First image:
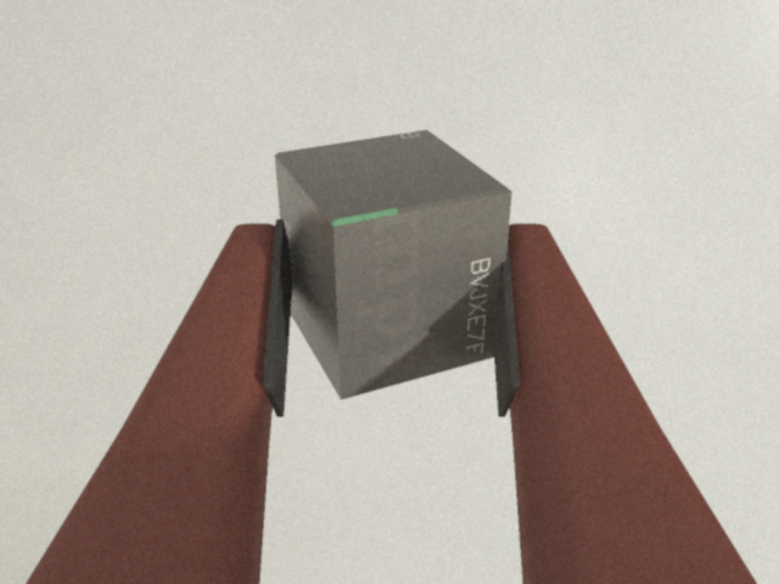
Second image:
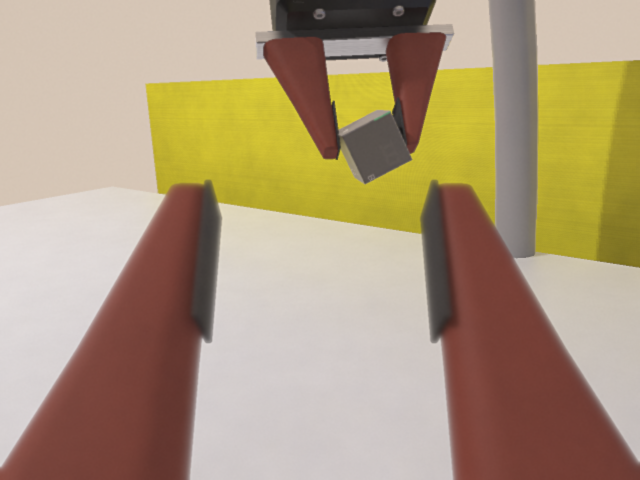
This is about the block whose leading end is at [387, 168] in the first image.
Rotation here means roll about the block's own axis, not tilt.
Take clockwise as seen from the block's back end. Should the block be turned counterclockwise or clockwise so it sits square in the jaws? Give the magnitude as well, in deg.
24° counterclockwise
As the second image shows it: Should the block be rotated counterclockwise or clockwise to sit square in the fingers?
clockwise
